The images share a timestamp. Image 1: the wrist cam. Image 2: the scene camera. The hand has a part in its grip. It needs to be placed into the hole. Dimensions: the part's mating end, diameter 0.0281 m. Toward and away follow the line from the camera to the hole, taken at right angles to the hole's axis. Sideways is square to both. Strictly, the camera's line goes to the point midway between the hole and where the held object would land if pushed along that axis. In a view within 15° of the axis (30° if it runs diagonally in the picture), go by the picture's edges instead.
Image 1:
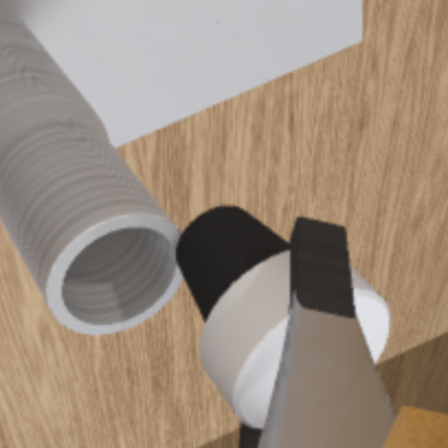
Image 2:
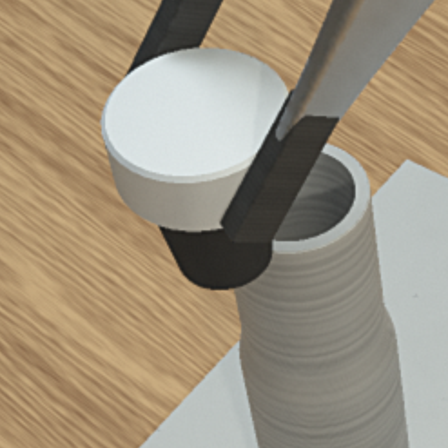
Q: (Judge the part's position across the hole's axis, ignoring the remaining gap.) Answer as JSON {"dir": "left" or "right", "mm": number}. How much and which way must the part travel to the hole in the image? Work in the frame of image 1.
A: {"dir": "left", "mm": 23.1}
